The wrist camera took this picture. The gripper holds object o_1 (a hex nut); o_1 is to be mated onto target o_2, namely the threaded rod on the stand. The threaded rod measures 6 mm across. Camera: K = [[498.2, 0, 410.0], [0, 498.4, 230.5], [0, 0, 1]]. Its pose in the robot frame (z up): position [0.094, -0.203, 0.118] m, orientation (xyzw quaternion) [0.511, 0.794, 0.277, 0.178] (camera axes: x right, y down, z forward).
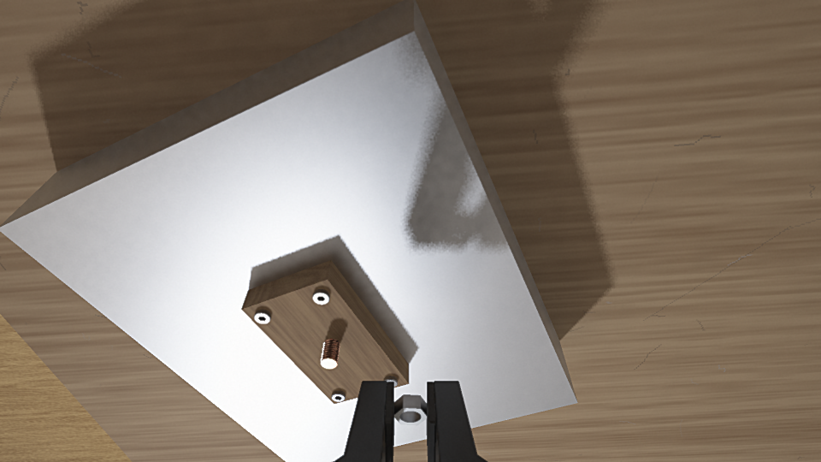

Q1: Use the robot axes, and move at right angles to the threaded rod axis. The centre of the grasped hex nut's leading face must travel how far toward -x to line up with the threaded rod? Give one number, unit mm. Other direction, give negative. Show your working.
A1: Move to the right ≈ -28.4 mm, along [-0.32, 0.95, 0.00]
Move further from the camera ≈ 3.0 mm, along [0.95, 0.32, 0.00]
x: -28.4 × -0.32 + 3.0 × 0.95 = 11.9 mm
Answer: -11.9
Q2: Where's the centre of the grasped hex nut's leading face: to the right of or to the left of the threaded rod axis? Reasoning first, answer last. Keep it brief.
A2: Leading end at x=410, y=402, threaded rod at x=328, y=363
Gap along the axis ≈ 15.4 mm
Pushed straight on, it lands at x=410, y=363
Its miss has a component of 81.3 px to the right
Scale that way ≈ 2.86 px/mm
Offset = 81.3 / 2.86 = 28.4 mm
Answer: right
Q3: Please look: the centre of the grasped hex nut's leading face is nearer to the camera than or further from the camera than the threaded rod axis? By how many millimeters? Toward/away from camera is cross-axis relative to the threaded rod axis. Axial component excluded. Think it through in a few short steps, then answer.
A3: Leading end at x=410, y=402, threaded rod at x=328, y=363
Gap along the axis ≈ 15.4 mm
Pushed straight on, it lands at x=410, y=363
Its miss has a component of 5.4 px nearer to the camera
Scale that way ≈ 1.76 px/mm
Offset = 5.4 / 1.76 = 3.1 mm
Answer: 3.1 mm nearer
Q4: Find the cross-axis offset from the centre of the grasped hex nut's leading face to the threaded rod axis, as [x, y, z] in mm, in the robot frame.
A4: [12.1, -25.9, 0.0]
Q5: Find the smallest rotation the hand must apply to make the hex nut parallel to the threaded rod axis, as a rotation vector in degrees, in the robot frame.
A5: [0, 0, 0]
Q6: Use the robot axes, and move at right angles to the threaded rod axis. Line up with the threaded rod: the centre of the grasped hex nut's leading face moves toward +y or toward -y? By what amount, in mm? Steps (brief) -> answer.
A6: Move to the right ≈ -28.4 mm, along [-0.32, 0.95, 0.00]
Move further from the camera ≈ 3.0 mm, along [0.95, 0.32, 0.00]
y: -28.4 × 0.95 + 3.0 × 0.32 = -26.0 mm
Answer: 26.0 mm -y
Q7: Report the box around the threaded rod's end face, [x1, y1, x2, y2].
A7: [320, 358, 337, 368]
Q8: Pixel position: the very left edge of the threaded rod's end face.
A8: x=320, y=363
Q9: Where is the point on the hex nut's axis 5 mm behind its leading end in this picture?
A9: x=410, y=416
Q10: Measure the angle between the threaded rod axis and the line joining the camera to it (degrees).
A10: 54
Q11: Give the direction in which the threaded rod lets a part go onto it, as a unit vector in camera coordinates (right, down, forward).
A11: [0.00, -0.62, 0.78]
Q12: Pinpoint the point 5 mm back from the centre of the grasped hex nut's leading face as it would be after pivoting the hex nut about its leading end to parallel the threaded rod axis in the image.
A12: x=410, y=416
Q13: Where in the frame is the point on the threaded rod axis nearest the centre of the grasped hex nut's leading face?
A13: x=322, y=403
